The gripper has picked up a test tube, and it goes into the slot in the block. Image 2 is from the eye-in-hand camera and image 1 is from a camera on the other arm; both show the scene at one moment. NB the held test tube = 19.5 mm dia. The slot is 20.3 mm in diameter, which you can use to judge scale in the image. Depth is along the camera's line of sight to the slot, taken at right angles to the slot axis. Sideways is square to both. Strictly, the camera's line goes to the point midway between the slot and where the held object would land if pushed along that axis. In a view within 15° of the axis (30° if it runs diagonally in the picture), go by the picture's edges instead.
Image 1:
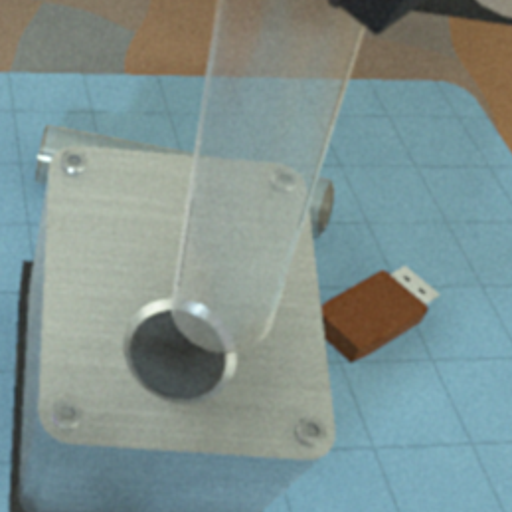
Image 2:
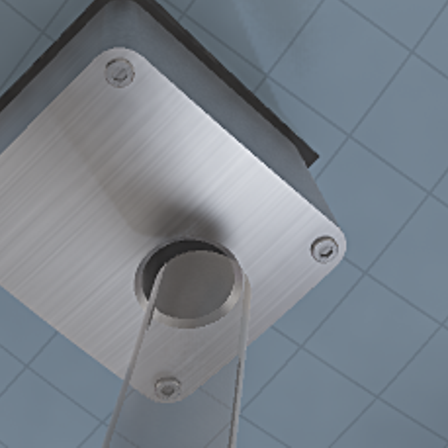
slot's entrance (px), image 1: [180, 349]
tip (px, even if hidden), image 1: [221, 312]
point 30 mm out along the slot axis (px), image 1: [216, 279]
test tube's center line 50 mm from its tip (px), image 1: [264, 127]
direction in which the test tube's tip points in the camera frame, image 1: [0.02, 0.58, 0.81]
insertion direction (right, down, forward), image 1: [-0.09, 0.48, 0.87]
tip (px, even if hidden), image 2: [202, 290]
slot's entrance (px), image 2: [188, 283]
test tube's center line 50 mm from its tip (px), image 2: [171, 439]
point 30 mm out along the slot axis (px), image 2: [198, 356]
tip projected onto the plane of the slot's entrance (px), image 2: [198, 261]
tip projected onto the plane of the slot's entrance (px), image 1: [204, 341]

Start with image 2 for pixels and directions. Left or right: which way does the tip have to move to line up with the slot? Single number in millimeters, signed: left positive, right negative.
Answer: 3

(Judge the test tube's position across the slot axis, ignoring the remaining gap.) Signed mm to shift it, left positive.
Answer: 3 mm

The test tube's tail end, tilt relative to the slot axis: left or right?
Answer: left

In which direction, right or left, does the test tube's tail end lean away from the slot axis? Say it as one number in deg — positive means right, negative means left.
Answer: -10

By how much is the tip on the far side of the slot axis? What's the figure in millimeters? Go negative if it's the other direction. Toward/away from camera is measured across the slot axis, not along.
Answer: -5

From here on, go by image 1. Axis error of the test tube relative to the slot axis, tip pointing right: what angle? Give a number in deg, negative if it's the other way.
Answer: 9

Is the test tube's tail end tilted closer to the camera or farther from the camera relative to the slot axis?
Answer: farther

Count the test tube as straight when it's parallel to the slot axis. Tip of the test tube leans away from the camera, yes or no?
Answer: No
